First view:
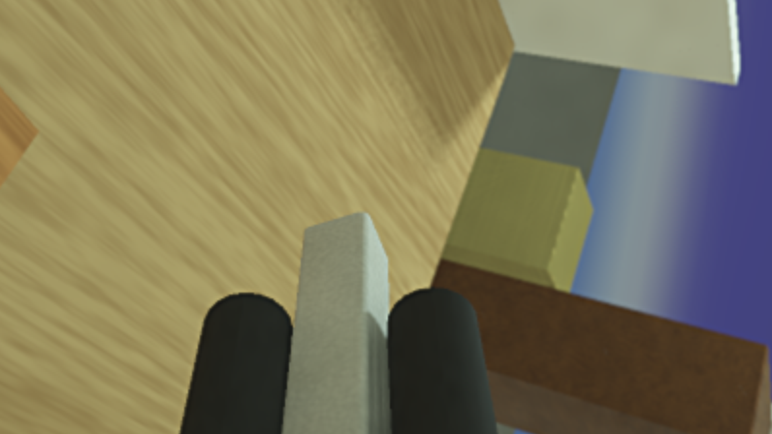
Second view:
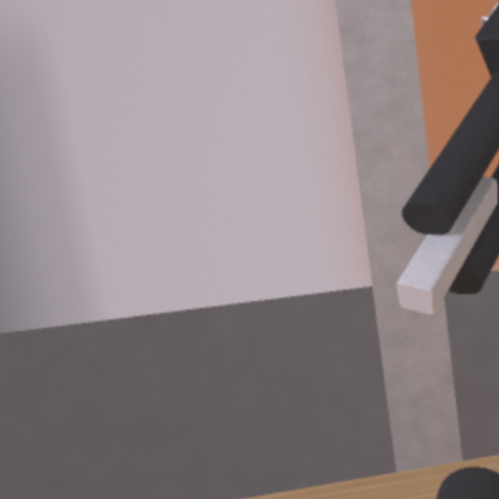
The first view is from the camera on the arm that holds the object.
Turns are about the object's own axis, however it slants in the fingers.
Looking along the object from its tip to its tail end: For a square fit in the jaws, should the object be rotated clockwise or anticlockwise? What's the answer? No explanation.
anticlockwise
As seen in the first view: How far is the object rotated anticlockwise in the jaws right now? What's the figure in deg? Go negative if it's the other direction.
18
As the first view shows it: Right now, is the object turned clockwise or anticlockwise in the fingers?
anticlockwise
